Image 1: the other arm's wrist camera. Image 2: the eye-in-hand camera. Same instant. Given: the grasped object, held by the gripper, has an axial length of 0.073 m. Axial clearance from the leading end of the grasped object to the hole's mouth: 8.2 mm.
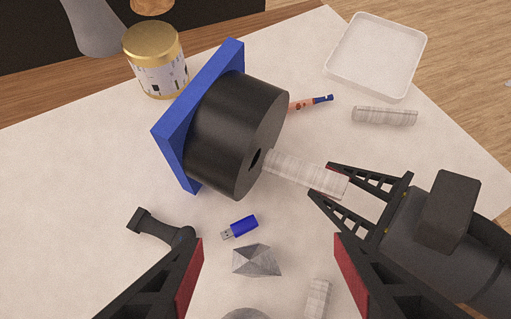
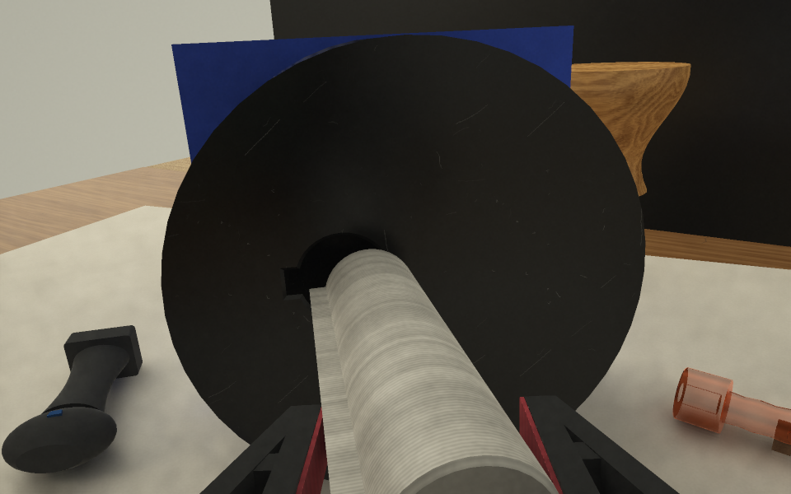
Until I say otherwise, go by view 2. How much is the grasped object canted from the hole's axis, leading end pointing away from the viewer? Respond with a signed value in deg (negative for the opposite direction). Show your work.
If it were straight, the grasped object would be seen about 24° from end-on
It's seen about 21° from end-on
Its tail end leans 24 - 21 = 3° toward the viewer, so its leading end points away from the viewer
Answer: 3

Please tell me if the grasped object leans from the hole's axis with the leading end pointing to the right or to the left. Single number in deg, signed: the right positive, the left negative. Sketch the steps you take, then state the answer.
Leading end at (369, 291)
50 mm back along its center line: (420, 416)
If it were straight, that would be at (400, 440)
The difference has a component of 22.8 px to the right
At about 7.45 px/mm, that's 22.8 / 7.45 = 3.1 mm
Its tail end leans asin(3.1 / 50) = 4° that way, so its leading end points to the left
Answer: -4

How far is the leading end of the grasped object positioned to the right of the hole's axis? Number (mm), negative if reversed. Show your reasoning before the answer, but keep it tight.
Leading end at (369, 291), hole at (344, 278)
Gap along the axis ≈ 8.2 mm
Pushed straight in, it lands at (367, 277)
Its miss has a component of 22.6 px to the right
Scale that way ≈ 4.38 px/mm
Offset = 22.6 / 4.38 = 5.2 mm
Answer: 5.2
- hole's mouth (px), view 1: (255, 158)
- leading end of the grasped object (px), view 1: (266, 158)
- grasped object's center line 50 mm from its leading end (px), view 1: (319, 177)
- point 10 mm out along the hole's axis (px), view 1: (265, 163)
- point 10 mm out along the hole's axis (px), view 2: (346, 296)
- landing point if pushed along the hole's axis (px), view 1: (258, 154)

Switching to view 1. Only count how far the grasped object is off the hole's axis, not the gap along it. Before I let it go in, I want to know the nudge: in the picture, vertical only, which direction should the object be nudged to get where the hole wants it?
Down
